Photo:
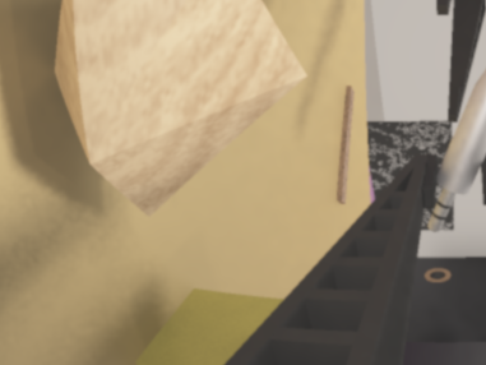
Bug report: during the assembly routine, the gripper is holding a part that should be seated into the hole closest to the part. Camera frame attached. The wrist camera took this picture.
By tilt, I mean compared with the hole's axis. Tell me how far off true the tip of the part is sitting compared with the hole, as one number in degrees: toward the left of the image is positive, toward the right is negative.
23°

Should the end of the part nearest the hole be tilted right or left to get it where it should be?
right

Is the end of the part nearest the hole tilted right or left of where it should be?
left

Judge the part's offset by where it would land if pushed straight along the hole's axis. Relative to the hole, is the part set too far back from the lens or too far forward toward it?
Too far back from the lens, 3 mm.

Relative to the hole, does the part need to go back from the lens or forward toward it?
Forward toward the lens, 3 mm.
